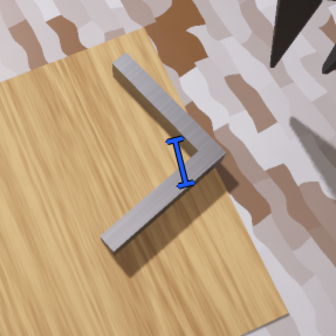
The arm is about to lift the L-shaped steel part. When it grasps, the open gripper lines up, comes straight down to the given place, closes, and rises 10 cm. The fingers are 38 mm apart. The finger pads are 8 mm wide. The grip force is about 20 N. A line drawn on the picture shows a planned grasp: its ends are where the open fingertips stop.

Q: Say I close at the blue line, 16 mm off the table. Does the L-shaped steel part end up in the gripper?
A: No.
